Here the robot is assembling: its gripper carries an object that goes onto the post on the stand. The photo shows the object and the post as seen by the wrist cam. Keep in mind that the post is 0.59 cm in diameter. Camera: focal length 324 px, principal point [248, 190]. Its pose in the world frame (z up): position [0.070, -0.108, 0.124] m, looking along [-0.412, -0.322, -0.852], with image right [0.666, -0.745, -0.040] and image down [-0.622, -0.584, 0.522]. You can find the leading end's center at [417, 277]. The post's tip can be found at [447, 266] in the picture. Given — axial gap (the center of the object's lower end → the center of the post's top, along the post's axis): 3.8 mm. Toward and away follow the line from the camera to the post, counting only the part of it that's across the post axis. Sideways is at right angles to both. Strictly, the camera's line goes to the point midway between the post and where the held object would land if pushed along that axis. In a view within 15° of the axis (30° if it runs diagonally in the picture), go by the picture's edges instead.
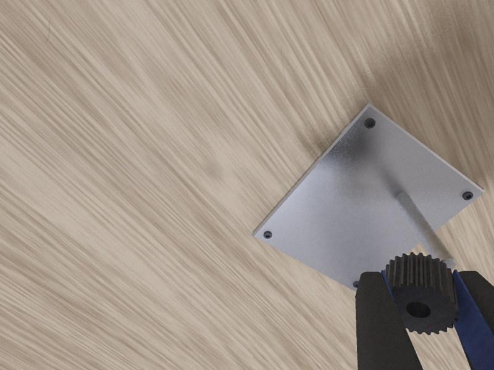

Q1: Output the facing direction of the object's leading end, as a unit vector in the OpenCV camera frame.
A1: [0.40, -0.47, 0.78]
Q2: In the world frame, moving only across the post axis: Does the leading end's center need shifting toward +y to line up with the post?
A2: no
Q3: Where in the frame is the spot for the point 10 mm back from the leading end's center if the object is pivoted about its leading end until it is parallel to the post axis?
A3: [431, 302]
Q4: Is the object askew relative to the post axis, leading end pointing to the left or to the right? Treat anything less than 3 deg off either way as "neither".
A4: right
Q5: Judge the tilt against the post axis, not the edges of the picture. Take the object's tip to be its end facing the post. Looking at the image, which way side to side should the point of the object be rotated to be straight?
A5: Left
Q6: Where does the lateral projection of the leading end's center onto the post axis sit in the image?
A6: [453, 274]
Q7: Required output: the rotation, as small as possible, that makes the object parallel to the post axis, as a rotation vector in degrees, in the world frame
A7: [16, 14, 0]
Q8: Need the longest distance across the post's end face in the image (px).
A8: 16 px
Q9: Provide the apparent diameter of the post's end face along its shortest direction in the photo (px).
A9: 10 px
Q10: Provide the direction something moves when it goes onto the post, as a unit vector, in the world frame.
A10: [0.00, 0.00, -1.00]
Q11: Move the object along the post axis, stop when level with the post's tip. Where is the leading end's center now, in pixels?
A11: [413, 268]
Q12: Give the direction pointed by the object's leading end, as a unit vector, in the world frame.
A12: [0.24, -0.28, -0.93]
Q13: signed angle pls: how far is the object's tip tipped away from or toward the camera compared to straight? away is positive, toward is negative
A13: +13.4°
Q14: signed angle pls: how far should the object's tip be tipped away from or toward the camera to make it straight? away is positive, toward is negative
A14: -13.4°
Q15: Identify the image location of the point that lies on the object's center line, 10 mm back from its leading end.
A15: [418, 300]
